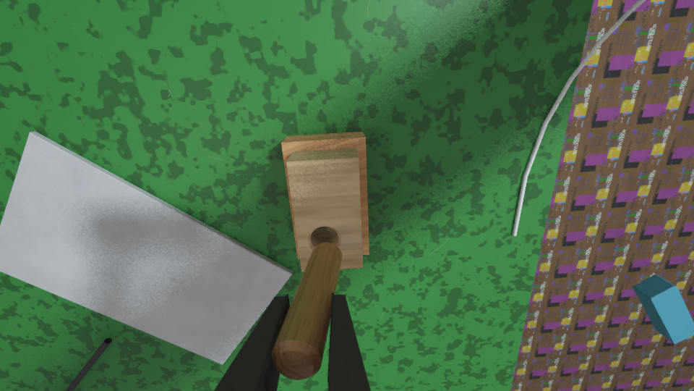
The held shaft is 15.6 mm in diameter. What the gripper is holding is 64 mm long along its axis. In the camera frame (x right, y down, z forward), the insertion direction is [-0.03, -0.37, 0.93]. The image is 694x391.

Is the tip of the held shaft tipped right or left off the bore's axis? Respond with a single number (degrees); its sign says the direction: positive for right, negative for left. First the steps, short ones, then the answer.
Tip at (327, 254)
50 mm back along its center line: (305, 329)
If it were straight, that would be at (323, 335)
The difference has a component of 18.2 px left
At about 2.9 px/mm, that's 18.2 / 2.9 = 6.3 mm
Its back end leans asin(6.3 / 50) = 7° that way, so its tip points right
So: +7
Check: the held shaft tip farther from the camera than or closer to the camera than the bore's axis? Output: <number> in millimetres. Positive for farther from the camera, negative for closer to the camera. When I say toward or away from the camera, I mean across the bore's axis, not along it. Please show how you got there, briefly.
Tip at (327, 254), bore at (324, 240)
Gap along the axis ≈ 14.0 mm
Pushed straight in, it lands at (328, 239)
Its miss has a component of 0.6 px closer to the camera
Scale that way ≈ 1.56 px/mm
Offset = 0.6 / 1.56 = 0.4 mm
So: -0.4
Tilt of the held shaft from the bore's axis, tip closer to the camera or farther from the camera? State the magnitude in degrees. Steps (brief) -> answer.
Tip at (327, 254)
50 mm back along its center line: (305, 329)
If it were straight, that would be at (323, 335)
The difference has a component of 4.1 px closer to the camera
At about 2.17 px/mm, that's 4.1 / 2.17 = 1.9 mm
Its back end leans asin(1.9 / 50) = 2° that way, so its tip points farther from the camera
So: farther, 2°
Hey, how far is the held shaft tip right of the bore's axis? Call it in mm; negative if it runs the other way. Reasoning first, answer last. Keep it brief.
Tip at (327, 254), bore at (324, 240)
Gap along the axis ≈ 14.0 mm
Pushed straight in, it lands at (328, 239)
Its miss has a component of 3.8 px right
Scale that way ≈ 1.79 px/mm
Offset = 3.8 / 1.79 = 2.1 mm
So: +2.1
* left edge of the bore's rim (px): (310, 239)
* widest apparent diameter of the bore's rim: 29 px
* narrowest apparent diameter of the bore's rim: 25 px
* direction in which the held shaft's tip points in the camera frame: [0.09, -0.32, 0.94]
